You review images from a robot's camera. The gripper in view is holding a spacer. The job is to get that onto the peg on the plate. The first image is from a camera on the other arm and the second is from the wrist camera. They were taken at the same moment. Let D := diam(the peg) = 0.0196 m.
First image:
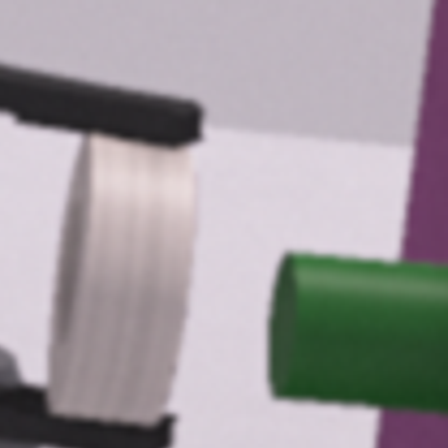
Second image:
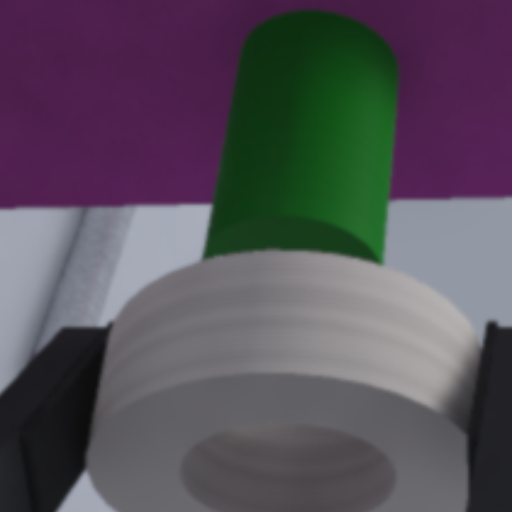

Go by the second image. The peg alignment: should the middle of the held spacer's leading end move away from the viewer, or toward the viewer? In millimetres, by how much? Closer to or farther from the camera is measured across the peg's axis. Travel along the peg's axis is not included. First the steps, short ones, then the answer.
The second image: leading end at (300, 359), peg at (293, 270)
The first image: leading end at (169, 284), peg at (281, 325)
Let g be the gap along the axis, d the offset away from the second image's camera, and s the offset to the right in the second image
s ≈ 1.9 mm
In the second image it looks 8.9 mm out along the axis: 0.81 g + 0.59 d = 8.9
In the first image it looks 15.1 mm out along the axis: 0.98 g - 0.17 d - 0.09 s = 15.1
Solving: g = 14.7 mm, d = -5.1 mm
Answer: 5.1 mm away

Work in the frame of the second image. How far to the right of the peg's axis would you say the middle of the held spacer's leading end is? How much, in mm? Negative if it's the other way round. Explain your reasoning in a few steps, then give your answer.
Leading end at (300, 359), peg at (293, 270)
Gap along the axis ≈ 14.6 mm
Pushed straight on, it lands at (314, 245)
Its miss has a component of 17.7 px to the right
Scale that way ≈ 9.35 px/mm
Offset = 17.7 / 9.35 = 1.9 mm
Answer: +1.9

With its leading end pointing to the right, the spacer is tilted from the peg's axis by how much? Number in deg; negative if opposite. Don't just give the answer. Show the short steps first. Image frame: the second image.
Leading end at (300, 359)
10 mm back along its center line: (292, 446)
If it were straight, that would be at (289, 447)
The difference has a component of 2.9 px to the right
At about 10.54 px/mm, that's 2.9 / 10.54 = 0.3 mm
Its rear end leans asin(0.3 / 10) = 2° that way, so its leading end points to the left
Answer: -2
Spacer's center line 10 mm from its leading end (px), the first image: (94, 275)
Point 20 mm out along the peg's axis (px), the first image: (130, 311)
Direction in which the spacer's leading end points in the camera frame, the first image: [0.99, 0.13, 0.11]
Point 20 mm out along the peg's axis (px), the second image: (271, 429)
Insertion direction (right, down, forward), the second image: [-0.03, -0.78, 0.62]
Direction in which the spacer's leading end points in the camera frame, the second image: [-0.06, -0.78, 0.62]
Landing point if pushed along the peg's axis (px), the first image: (278, 294)

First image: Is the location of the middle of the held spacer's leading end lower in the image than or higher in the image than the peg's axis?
Higher

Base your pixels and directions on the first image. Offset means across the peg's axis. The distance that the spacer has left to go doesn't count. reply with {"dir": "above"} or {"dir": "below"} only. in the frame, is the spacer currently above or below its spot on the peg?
{"dir": "above"}
